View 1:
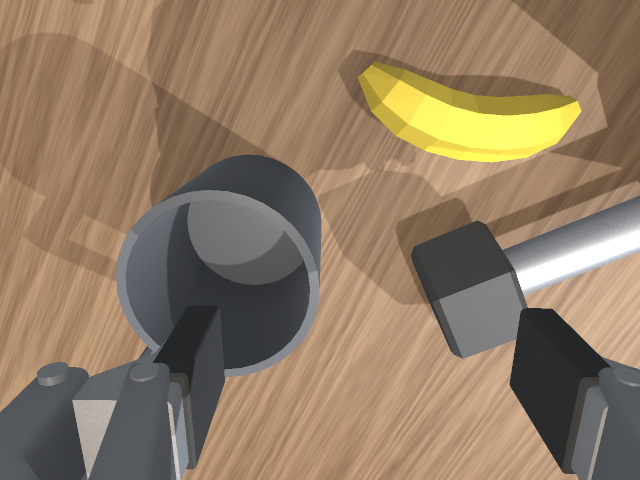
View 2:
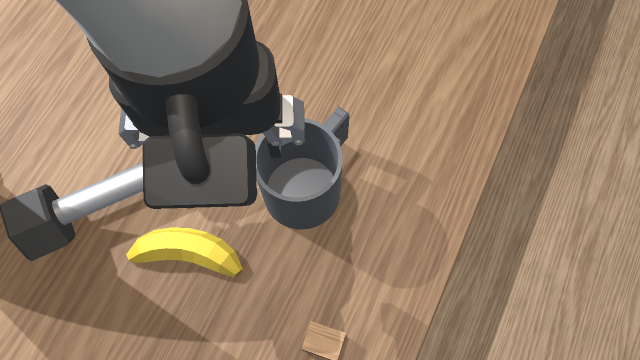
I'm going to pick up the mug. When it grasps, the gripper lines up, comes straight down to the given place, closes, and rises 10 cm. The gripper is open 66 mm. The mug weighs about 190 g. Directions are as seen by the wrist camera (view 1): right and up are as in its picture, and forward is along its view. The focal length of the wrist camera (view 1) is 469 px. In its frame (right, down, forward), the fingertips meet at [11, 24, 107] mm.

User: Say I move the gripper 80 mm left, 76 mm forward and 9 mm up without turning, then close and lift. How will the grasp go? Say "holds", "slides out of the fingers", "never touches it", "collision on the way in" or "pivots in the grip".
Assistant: holds

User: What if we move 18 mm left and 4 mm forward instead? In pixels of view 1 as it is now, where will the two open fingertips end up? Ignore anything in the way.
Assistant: [150, 341] and [429, 343]

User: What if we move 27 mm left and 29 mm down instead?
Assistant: [104, 472] and [394, 475]

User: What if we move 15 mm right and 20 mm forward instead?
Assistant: [293, 328] and [538, 330]

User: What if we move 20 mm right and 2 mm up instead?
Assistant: [309, 334] and [601, 337]

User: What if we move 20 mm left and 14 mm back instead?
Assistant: [108, 360] and [441, 364]

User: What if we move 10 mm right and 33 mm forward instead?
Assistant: [279, 320] and [501, 322]

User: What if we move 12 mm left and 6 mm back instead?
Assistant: [159, 352] and [468, 355]
